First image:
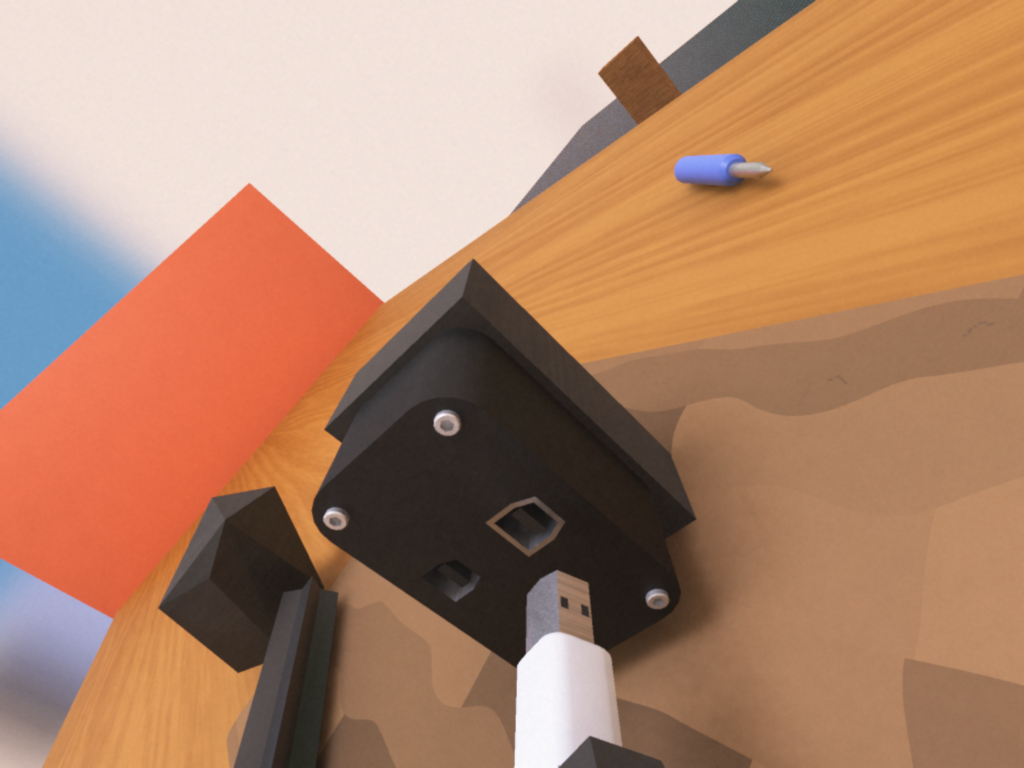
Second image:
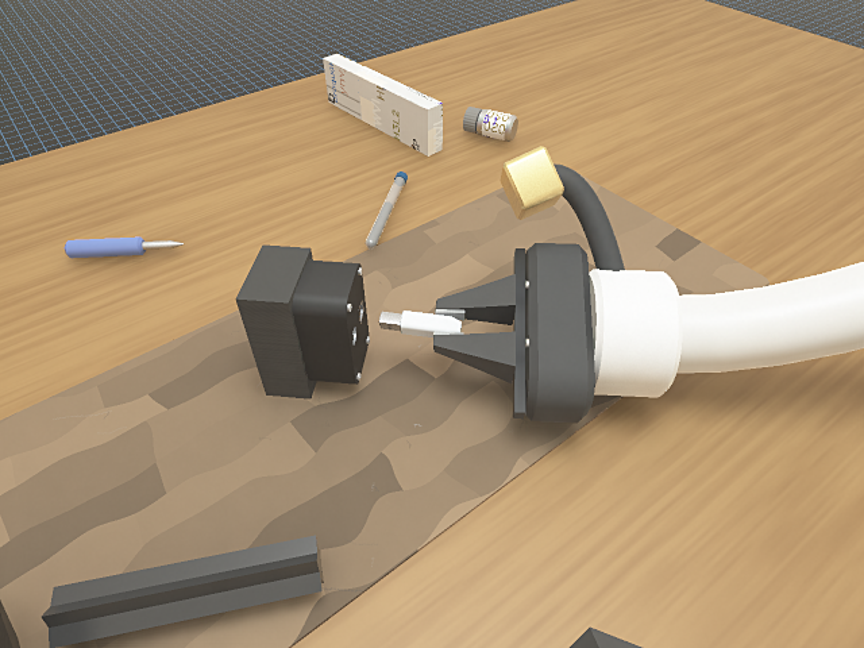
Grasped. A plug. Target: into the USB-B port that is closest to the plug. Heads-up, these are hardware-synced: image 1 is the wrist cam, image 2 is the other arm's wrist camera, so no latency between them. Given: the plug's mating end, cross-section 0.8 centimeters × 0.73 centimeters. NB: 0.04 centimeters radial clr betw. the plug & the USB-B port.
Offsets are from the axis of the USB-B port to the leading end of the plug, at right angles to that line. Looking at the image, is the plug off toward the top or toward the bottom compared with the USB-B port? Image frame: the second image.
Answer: It's off toward the bottom of the image.

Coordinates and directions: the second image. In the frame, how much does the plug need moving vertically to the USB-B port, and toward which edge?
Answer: 3.8 mm, toward the top edge

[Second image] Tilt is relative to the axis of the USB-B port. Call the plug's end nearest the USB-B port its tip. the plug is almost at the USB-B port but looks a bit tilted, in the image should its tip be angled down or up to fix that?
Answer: its tip should be angled down.

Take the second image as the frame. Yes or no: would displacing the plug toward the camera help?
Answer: Yes

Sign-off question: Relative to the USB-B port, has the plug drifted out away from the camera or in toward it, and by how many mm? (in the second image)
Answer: Out away from the camera, 5.0 mm
